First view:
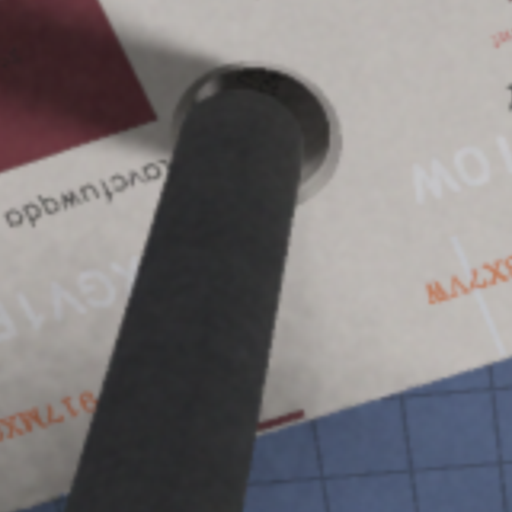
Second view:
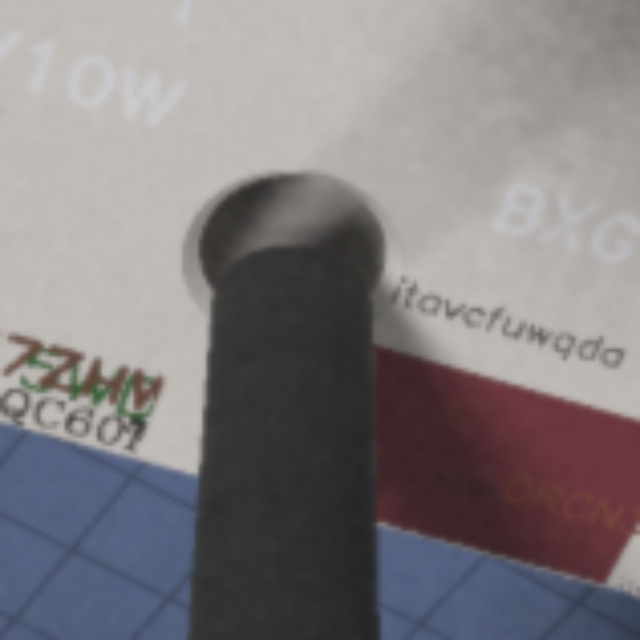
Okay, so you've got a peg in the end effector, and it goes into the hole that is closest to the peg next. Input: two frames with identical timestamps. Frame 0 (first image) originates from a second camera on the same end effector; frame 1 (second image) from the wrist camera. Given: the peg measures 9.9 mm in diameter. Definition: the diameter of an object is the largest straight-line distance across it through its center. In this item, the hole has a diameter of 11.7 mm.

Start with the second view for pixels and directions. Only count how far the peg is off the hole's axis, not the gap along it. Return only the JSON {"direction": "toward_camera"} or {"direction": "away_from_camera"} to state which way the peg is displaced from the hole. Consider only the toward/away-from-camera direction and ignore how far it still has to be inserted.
{"direction": "away_from_camera"}
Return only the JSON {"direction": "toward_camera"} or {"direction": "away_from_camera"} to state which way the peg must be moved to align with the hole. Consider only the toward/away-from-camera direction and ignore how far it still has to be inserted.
{"direction": "toward_camera"}
